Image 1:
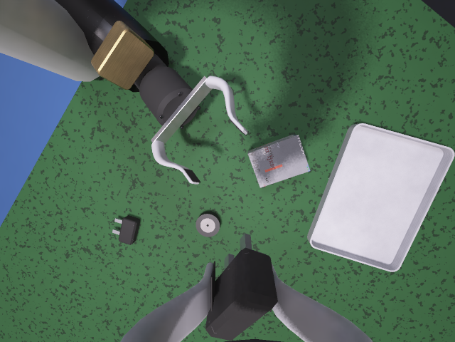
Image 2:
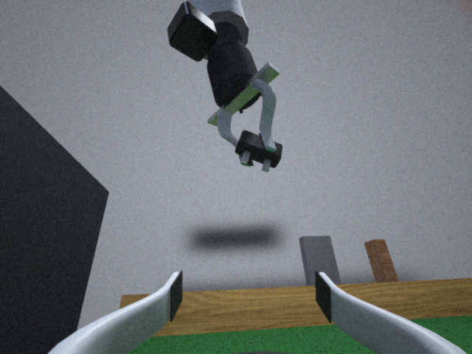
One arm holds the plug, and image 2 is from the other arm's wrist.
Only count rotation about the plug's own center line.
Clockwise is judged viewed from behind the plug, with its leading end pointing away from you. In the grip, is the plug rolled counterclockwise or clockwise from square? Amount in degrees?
27° clockwise
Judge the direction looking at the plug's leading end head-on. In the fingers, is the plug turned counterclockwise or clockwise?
counterclockwise
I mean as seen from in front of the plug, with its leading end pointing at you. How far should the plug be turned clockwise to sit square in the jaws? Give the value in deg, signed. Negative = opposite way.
+27
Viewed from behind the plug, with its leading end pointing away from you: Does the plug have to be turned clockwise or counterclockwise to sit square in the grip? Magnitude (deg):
27° counterclockwise
